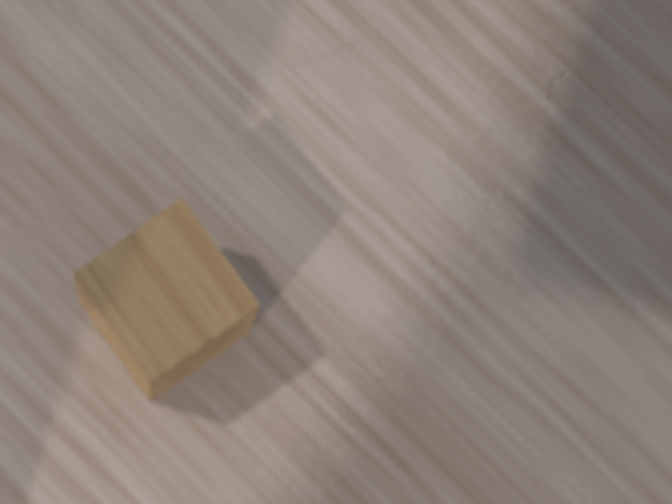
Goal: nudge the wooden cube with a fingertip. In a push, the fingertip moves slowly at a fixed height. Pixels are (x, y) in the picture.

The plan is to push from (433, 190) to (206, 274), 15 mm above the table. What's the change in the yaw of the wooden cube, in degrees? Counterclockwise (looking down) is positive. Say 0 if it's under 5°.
0
